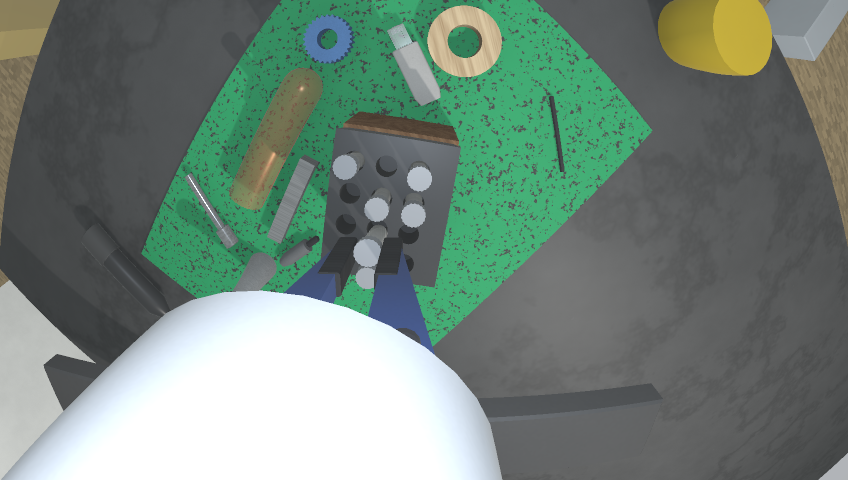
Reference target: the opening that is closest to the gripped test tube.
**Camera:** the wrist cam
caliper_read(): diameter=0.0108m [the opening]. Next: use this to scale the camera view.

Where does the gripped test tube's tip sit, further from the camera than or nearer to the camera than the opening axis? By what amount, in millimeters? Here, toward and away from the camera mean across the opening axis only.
nearer, 1 mm

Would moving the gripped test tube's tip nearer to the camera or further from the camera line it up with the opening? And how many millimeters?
further, 1 mm

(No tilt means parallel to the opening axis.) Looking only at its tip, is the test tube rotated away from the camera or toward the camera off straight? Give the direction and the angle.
Away from the camera, 6°
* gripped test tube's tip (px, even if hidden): (378, 233)
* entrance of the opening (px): (377, 229)
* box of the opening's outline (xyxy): [366, 219, 387, 239]
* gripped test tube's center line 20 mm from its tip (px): (374, 240)
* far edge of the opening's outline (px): (373, 238)
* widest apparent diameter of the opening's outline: 21 px
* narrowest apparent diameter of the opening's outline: 20 px
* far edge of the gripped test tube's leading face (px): (376, 240)
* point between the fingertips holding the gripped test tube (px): (370, 246)
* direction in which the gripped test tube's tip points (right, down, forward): [-0.02, -0.17, 0.99]
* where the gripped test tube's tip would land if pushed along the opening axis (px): (380, 229)
